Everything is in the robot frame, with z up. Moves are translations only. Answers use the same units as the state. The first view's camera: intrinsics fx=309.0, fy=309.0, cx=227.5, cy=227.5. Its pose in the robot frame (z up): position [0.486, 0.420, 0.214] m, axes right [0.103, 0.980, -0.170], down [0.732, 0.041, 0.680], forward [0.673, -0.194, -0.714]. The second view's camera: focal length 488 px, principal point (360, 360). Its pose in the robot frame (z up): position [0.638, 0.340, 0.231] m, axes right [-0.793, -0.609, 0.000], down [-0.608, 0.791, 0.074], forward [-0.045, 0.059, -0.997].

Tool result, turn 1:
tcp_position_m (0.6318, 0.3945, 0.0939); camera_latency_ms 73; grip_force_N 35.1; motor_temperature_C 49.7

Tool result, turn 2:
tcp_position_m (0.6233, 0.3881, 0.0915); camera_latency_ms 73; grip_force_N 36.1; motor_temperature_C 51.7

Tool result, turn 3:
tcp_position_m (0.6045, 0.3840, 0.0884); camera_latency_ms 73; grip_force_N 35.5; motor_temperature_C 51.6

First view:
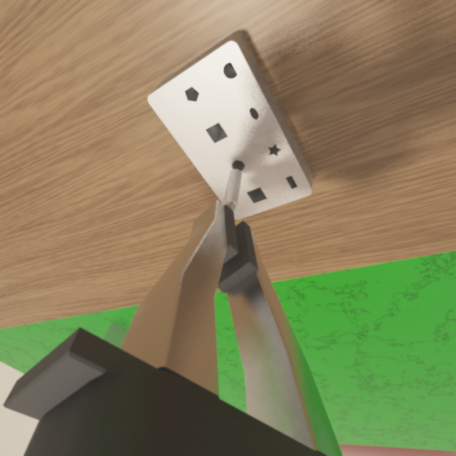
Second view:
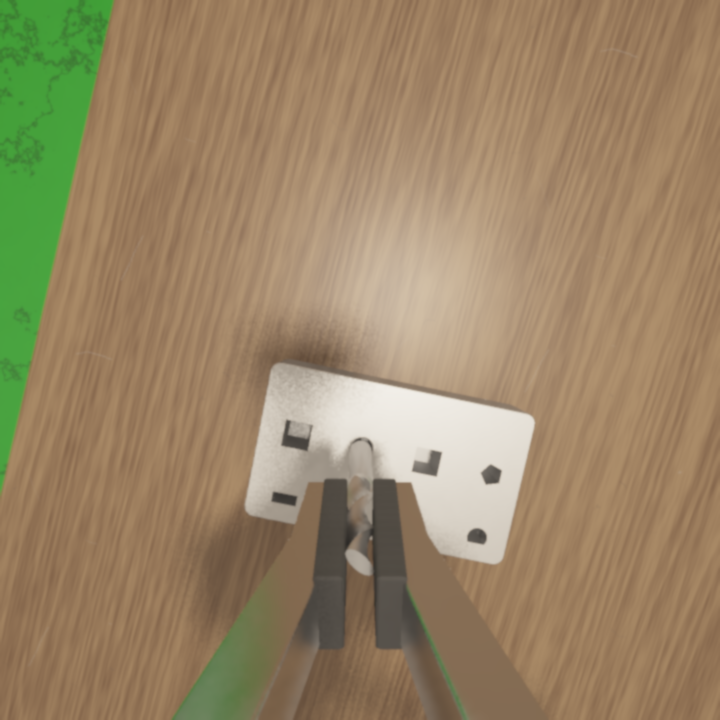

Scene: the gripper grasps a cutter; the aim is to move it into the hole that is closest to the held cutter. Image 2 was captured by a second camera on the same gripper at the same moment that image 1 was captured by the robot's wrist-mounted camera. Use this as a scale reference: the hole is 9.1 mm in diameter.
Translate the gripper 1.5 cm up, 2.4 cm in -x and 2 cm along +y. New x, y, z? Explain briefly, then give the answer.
Now at (0.6045, 0.3840, 0.0884)
Move by (-0.0240, 0.0200, 0.0150)
x: 0.6045 - 0.0240 = 0.5805
y: 0.3840 + 0.0200 = 0.4040
z: 0.0884 + 0.0150 = 0.1034
=> (0.5805, 0.4040, 0.1034)
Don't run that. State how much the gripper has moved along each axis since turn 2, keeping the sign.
(-0.0188, -0.0041, -0.0031)
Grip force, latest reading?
35.5 N
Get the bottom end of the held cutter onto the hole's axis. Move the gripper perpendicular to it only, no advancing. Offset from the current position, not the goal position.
(-0.0012, 0.0005, 0.0000)
